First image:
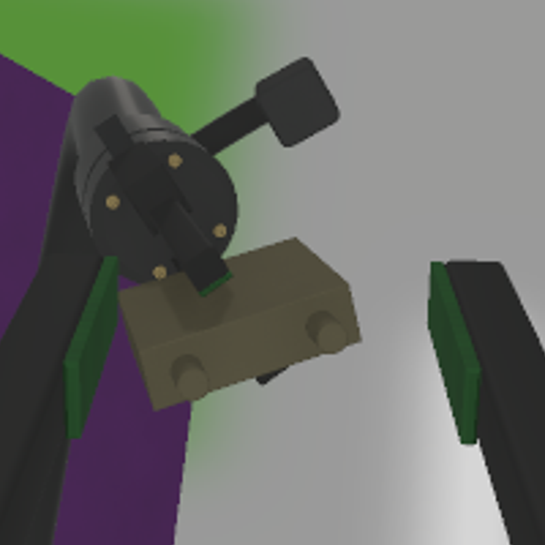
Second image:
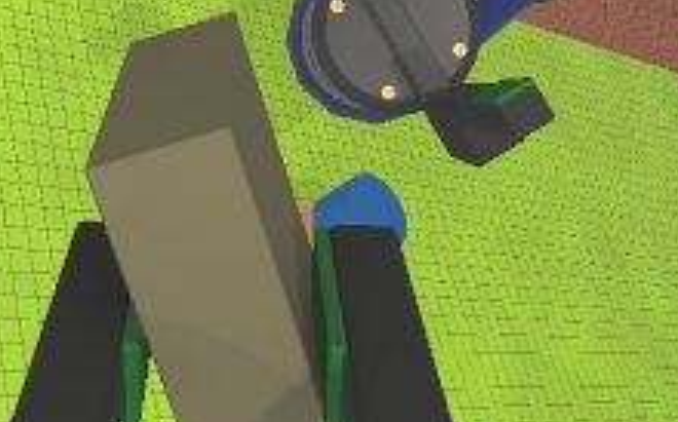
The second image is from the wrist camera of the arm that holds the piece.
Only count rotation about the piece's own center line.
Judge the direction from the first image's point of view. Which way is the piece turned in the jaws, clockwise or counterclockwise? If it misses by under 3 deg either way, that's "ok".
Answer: clockwise
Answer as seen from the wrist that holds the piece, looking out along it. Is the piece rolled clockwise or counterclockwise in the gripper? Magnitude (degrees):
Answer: counterclockwise, 18 deg
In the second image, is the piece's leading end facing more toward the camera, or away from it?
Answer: away
